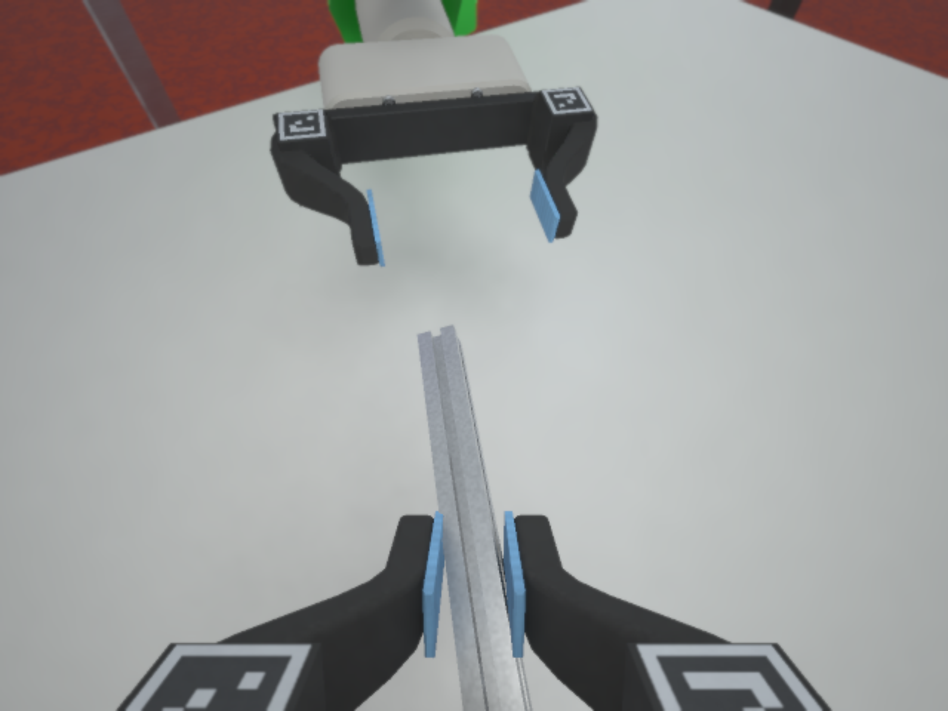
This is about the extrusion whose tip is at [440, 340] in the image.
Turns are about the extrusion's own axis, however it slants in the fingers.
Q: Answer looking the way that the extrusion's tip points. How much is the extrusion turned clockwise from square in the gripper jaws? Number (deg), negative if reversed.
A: -12.4
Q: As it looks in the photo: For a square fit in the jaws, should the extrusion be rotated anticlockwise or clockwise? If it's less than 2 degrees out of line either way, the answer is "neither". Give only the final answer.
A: Clockwise
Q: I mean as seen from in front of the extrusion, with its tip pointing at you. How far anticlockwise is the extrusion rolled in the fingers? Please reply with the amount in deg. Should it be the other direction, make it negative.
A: -12.4
